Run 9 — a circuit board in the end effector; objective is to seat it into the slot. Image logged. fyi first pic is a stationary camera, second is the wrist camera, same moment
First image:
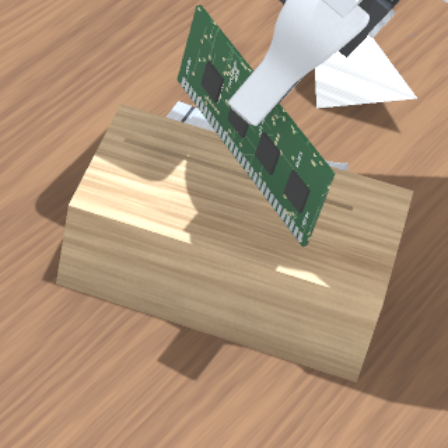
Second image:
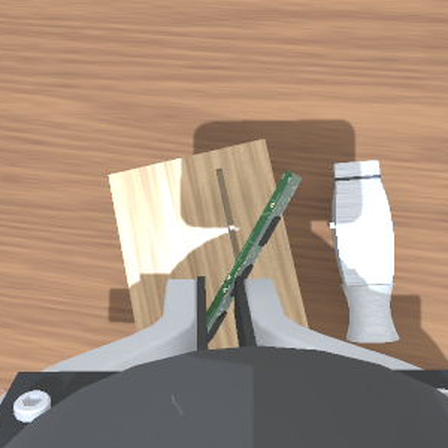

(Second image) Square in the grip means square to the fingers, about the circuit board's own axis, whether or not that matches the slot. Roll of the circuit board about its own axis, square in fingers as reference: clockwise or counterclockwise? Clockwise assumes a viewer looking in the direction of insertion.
clockwise
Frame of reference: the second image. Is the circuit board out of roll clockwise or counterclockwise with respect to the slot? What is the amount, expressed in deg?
clockwise, 42 degrees
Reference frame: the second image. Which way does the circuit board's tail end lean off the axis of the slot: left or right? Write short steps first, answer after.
Leading end at (241, 280)
30 mm back along its center line: (216, 301)
If it were straight, that would be at (232, 290)
The difference has a component of 16.5 px left
At about 4.57 px/mm, that's 16.5 / 4.57 = 3.6 mm
Its tail end leans asin(3.6 / 30) = 7° that way, so its leading end points right
=> left
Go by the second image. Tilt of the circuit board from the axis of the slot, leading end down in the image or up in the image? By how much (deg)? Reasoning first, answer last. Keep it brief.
Leading end at (241, 280)
30 mm back along its center line: (216, 301)
If it were straight, that would be at (232, 290)
The difference has a component of 12.1 px down in the image
At about 4.67 px/mm, that's 12.1 / 4.67 = 2.6 mm
Its tail end leans asin(2.6 / 30) = 5° that way, so its leading end points up in the image
=> up, 5 degrees
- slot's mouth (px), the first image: (236, 173)
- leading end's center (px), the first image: (239, 159)
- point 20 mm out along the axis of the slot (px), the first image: (249, 118)
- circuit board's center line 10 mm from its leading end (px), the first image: (247, 135)
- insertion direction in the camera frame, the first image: [-0.06, 0.77, 0.63]
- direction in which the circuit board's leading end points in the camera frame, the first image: [-0.07, 0.67, 0.74]
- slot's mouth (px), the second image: (242, 279)
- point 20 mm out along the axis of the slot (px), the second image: (237, 285)
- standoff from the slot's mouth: 5.0 mm
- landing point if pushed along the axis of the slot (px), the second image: (242, 279)
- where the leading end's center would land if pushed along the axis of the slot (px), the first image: (236, 173)
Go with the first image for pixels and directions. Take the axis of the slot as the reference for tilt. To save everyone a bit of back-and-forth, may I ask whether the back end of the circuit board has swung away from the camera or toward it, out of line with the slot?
Toward
